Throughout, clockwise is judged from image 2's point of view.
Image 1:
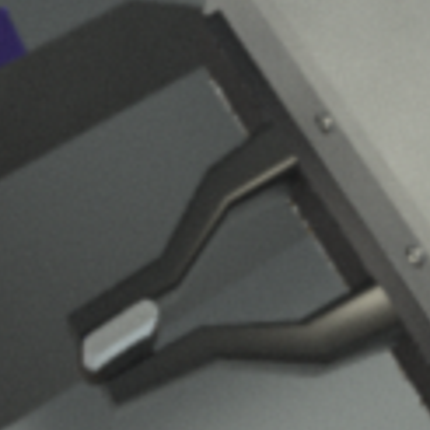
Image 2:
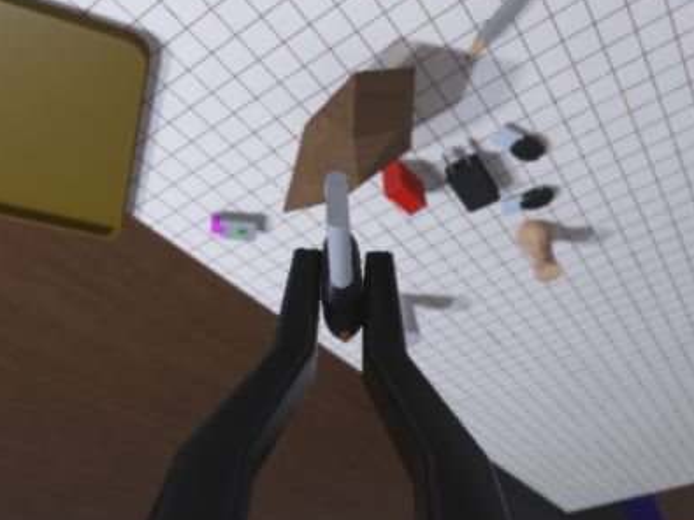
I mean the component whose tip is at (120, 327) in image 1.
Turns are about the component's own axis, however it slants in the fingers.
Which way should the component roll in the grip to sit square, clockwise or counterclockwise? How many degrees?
4° clockwise
